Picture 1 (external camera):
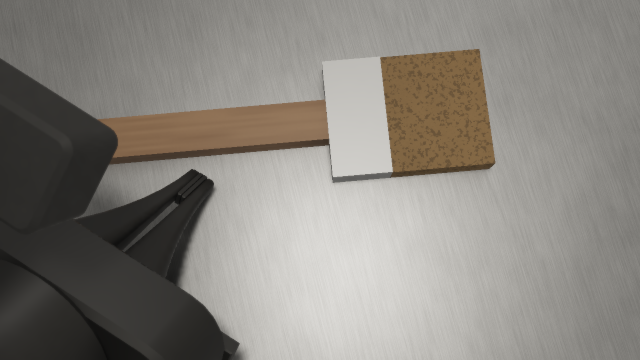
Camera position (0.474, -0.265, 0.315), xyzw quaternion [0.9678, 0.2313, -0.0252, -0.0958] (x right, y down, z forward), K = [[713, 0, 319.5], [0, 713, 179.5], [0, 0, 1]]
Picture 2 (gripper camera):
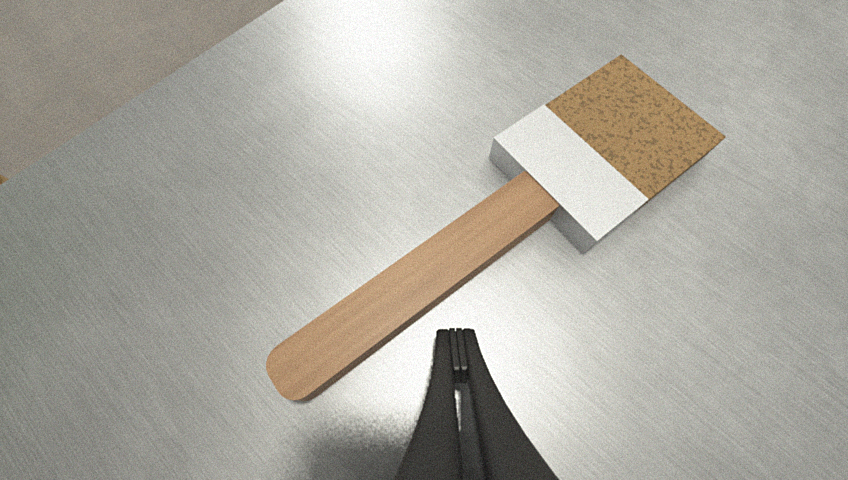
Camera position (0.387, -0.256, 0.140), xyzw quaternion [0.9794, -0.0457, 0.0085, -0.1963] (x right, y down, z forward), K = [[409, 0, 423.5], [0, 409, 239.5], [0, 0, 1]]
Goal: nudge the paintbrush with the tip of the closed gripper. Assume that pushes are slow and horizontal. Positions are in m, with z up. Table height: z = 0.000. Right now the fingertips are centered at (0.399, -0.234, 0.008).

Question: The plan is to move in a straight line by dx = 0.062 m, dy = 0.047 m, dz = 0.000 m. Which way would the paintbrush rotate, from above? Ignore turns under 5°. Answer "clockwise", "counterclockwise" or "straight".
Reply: counterclockwise

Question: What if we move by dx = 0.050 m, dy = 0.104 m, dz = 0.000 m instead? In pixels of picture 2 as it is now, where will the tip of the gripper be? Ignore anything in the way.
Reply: (542, 74)
